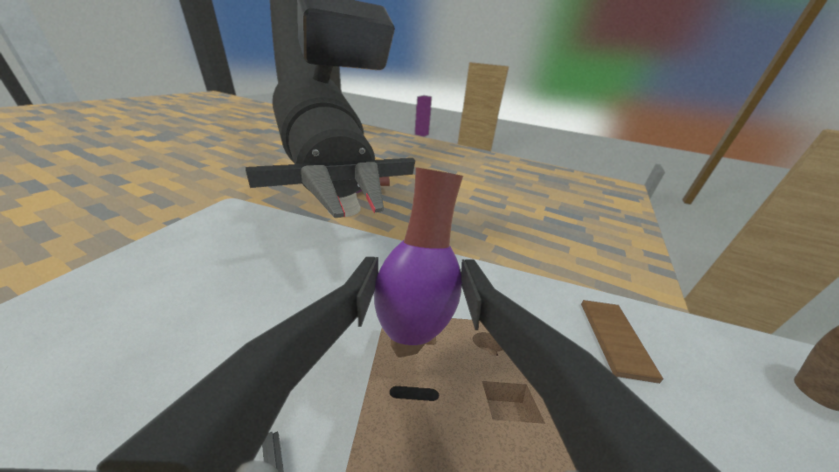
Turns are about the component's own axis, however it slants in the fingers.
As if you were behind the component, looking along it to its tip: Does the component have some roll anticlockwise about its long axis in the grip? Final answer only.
yes
